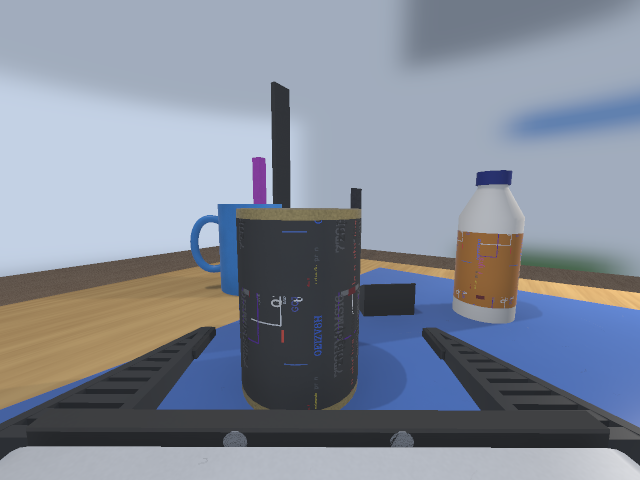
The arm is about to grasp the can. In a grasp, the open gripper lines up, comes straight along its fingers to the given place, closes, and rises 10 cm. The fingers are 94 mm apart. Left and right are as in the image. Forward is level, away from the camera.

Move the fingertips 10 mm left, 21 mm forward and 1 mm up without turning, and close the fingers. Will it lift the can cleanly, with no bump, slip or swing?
No

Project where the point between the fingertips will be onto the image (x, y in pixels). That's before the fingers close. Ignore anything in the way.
(301, 310)

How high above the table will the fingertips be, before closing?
56 mm

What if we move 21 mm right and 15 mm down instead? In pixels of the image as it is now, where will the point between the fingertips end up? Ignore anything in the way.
(364, 362)

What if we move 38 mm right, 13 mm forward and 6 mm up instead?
(394, 308)

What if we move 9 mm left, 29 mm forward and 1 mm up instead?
(303, 305)

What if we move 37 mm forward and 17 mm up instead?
(319, 273)

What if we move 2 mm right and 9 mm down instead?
(322, 349)

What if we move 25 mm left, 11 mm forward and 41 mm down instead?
(270, 396)

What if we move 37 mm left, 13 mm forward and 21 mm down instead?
(246, 358)

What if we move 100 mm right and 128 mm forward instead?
(426, 267)
